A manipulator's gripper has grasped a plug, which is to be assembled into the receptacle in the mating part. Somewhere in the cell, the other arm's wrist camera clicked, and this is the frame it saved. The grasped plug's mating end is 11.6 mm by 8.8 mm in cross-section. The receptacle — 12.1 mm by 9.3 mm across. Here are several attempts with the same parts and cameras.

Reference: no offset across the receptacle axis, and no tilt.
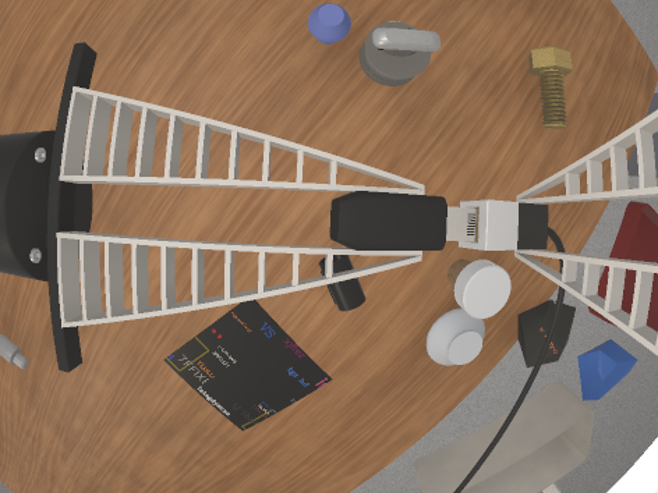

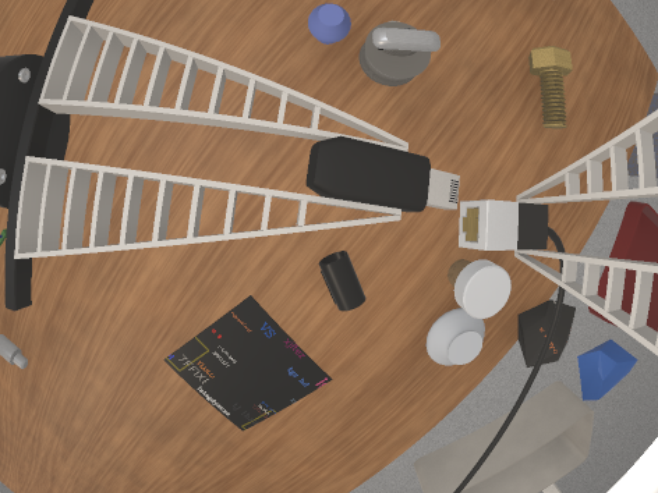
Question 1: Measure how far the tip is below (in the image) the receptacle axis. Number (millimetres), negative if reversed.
-10.7
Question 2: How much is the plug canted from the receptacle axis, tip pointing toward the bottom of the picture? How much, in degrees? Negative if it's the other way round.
+6
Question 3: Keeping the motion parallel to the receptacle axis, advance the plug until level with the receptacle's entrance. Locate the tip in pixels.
(473, 194)
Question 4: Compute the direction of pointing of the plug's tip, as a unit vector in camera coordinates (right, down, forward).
[0.95, 0.14, 0.27]

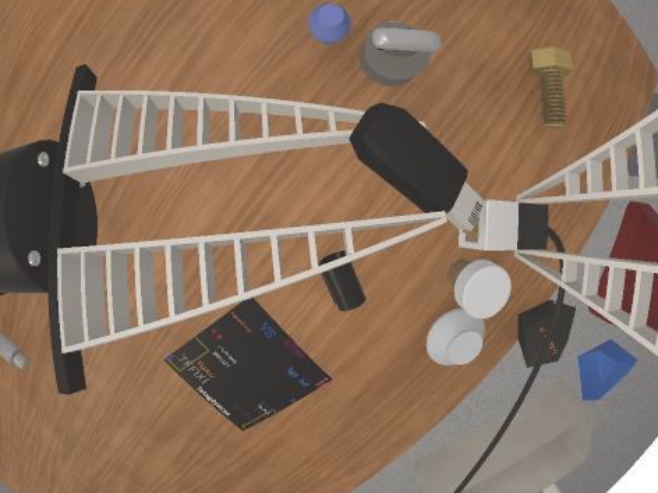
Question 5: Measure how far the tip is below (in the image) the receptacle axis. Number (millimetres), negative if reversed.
-3.1
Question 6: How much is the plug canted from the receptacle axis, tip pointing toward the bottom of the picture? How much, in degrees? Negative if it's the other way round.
+29
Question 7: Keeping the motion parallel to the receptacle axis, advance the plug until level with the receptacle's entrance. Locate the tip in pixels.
(479, 216)
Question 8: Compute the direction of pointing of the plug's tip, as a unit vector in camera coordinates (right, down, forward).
[0.79, 0.53, 0.32]

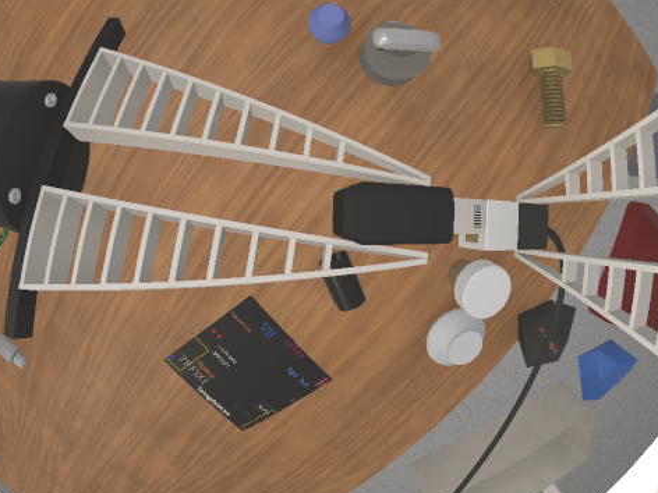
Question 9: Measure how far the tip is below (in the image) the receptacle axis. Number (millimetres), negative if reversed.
-2.8
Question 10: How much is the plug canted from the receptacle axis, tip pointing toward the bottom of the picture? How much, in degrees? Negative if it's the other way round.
-1
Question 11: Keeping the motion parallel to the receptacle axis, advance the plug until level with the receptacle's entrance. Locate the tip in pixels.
(479, 217)
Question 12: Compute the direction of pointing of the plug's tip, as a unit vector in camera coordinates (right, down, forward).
[0.97, 0.03, 0.24]

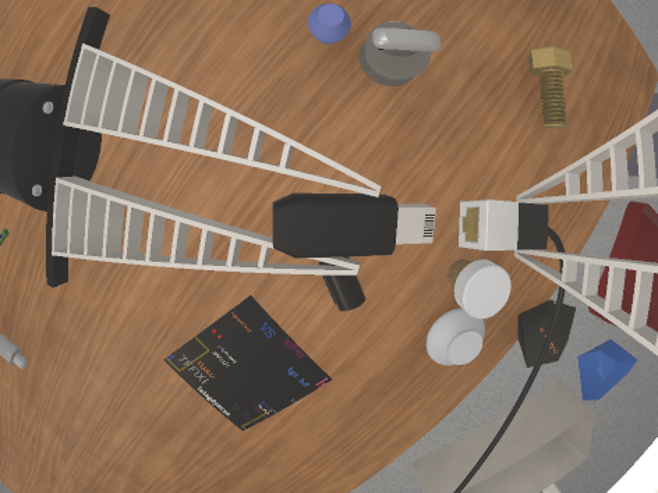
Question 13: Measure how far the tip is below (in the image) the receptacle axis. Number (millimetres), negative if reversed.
0.0
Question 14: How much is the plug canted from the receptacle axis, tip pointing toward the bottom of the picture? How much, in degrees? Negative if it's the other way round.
-3
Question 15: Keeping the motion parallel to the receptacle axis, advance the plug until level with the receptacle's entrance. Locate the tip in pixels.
(474, 224)
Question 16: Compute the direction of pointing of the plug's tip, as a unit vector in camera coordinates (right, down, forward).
[0.98, 0.00, 0.18]

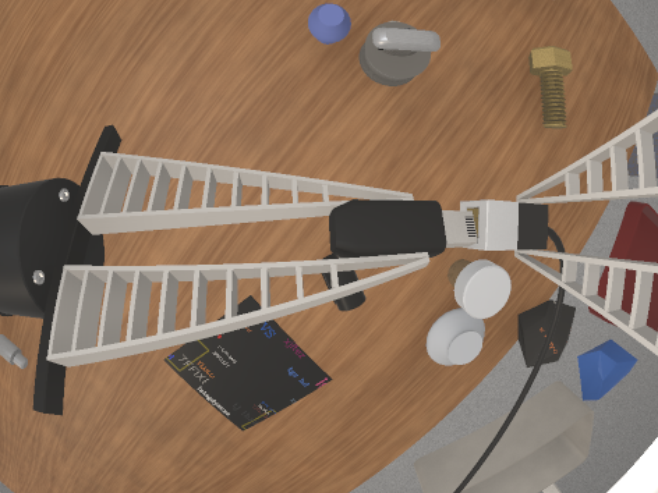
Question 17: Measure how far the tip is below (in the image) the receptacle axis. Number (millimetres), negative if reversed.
+1.6
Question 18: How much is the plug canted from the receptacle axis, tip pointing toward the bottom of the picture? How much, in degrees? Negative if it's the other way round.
-2
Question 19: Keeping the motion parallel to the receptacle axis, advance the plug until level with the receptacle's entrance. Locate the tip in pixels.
(471, 229)
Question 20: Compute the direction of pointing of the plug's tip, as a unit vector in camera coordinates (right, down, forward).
[0.99, 0.01, 0.14]

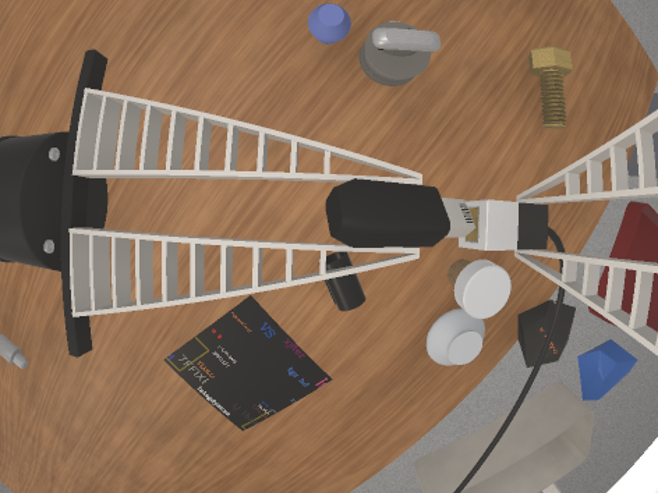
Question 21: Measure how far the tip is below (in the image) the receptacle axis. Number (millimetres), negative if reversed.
-2.1
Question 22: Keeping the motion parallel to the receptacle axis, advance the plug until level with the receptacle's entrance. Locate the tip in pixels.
(472, 218)
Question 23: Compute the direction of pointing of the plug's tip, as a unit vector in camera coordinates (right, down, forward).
[0.94, 0.05, 0.33]

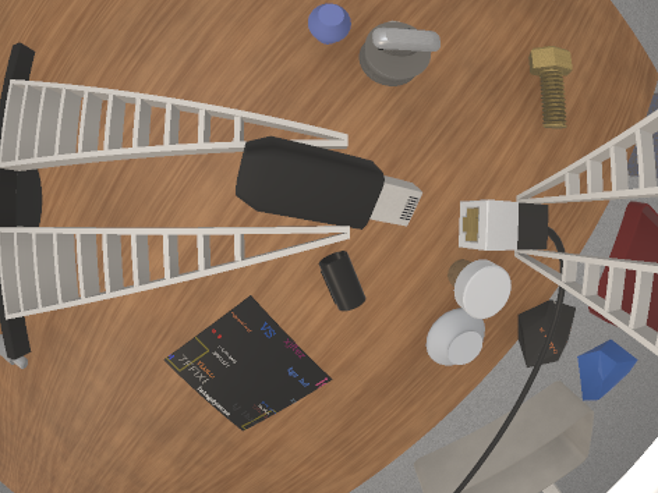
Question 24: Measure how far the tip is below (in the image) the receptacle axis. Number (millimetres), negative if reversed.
-5.6
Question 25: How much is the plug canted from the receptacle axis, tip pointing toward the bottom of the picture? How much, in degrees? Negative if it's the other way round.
+8
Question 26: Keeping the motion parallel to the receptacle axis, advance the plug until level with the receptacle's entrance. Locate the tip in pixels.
(485, 209)
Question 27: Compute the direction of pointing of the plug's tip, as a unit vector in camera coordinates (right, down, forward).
[0.94, 0.17, 0.31]
